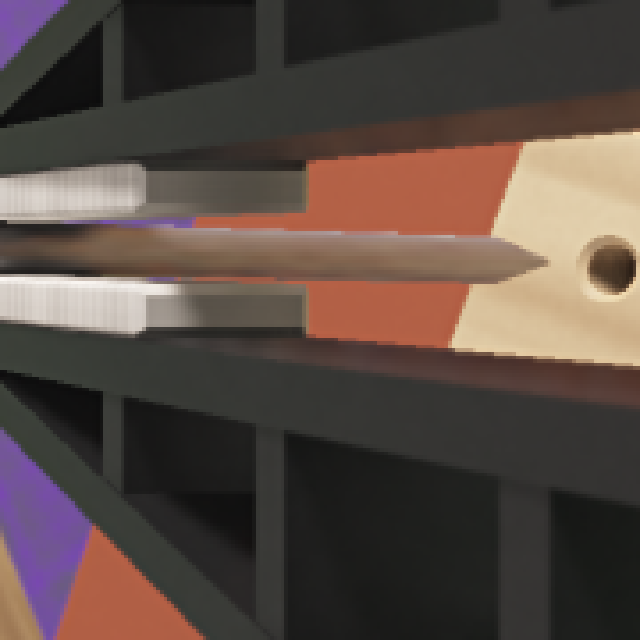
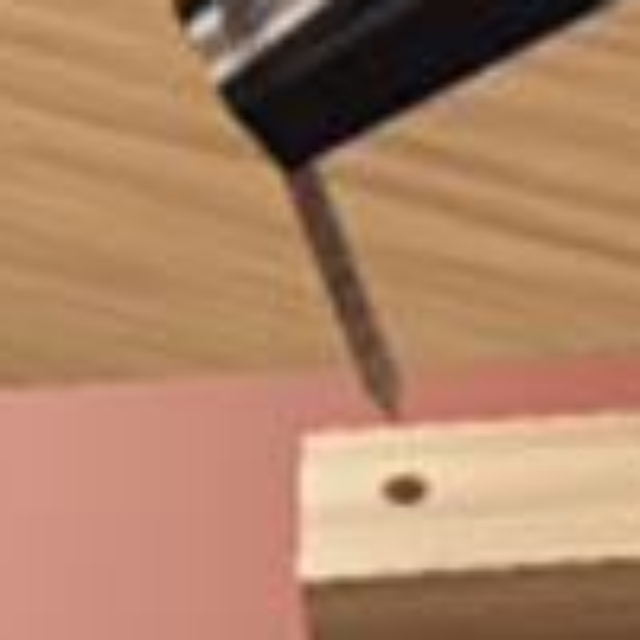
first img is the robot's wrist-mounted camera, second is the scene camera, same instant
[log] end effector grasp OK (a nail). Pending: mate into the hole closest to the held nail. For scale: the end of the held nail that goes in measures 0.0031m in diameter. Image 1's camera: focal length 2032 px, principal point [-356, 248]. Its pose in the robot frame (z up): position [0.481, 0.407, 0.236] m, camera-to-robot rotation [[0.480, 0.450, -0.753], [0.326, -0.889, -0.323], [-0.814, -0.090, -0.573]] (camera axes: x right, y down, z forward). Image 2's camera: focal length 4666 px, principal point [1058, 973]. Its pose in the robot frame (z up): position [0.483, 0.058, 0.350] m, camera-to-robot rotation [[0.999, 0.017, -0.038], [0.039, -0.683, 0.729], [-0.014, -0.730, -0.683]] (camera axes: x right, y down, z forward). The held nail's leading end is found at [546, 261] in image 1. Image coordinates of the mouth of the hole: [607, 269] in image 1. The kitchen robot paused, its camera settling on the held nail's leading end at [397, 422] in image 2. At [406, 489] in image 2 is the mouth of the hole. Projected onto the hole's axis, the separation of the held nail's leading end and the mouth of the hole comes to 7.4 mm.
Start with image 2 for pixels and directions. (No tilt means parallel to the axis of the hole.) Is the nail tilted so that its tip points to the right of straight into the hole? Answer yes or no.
yes

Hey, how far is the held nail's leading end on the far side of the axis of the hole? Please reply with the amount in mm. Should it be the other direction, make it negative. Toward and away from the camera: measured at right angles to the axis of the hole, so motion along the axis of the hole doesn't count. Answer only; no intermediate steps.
0

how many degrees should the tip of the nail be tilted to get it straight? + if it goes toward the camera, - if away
+7°

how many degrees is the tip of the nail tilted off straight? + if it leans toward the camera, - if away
-7°
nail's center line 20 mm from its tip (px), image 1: [310, 255]
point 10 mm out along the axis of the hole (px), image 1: [524, 256]
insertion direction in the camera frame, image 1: [0.81, 0.09, 0.57]
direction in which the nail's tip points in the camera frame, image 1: [0.91, 0.02, 0.40]
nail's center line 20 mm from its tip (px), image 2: [331, 252]
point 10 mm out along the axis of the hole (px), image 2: [393, 396]
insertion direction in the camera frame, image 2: [0.01, 0.73, 0.68]
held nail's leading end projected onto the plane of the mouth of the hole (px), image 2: [406, 490]
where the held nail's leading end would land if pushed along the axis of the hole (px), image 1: [607, 271]
